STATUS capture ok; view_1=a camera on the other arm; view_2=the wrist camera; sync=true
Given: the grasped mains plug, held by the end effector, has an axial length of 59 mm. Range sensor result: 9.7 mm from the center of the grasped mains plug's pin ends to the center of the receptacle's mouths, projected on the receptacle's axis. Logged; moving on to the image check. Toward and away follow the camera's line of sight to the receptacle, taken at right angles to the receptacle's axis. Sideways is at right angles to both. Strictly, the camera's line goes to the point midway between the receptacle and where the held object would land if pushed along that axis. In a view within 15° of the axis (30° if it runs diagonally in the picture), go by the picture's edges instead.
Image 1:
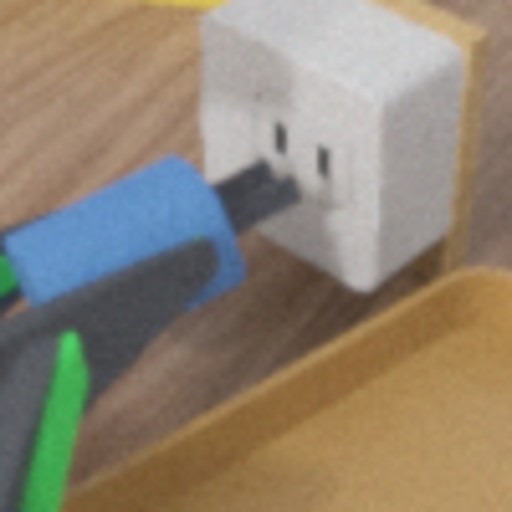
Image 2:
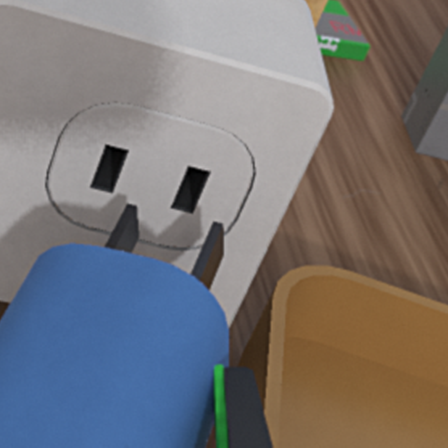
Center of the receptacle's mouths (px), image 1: [301, 149]
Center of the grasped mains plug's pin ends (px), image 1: [284, 177]
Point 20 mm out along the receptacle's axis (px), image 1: [237, 191]
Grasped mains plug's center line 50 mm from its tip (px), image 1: [77, 285]
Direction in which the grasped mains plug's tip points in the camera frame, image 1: [0.81, -0.39, 0.43]
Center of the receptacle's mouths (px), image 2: [150, 179]
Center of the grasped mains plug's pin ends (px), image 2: [176, 227]
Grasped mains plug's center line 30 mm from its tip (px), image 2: [99, 393]
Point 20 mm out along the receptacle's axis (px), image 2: [149, 269]
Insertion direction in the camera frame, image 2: [0.00, -0.51, 0.86]
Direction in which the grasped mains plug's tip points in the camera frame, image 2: [0.33, -0.56, 0.76]
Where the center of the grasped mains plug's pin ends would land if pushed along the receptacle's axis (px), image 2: [175, 186]
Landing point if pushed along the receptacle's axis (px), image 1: [314, 157]

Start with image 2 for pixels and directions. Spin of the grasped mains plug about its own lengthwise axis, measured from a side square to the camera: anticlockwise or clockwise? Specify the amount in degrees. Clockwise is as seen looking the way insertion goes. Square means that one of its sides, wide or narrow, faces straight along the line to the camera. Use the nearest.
Anticlockwise, 19°

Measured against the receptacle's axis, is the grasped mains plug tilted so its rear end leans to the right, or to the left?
Left

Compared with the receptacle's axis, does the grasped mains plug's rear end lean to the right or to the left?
Left

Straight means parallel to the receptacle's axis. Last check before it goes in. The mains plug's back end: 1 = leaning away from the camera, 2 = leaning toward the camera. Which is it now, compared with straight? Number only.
1

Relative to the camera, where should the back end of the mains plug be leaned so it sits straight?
Toward the camera

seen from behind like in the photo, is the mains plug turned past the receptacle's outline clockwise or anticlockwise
anticlockwise

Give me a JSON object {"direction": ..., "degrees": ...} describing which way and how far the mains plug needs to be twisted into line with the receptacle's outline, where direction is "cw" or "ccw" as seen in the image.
{"direction": "cw", "degrees": 19}

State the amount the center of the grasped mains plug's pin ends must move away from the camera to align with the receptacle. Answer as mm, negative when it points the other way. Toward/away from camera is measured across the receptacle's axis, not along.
-1.2
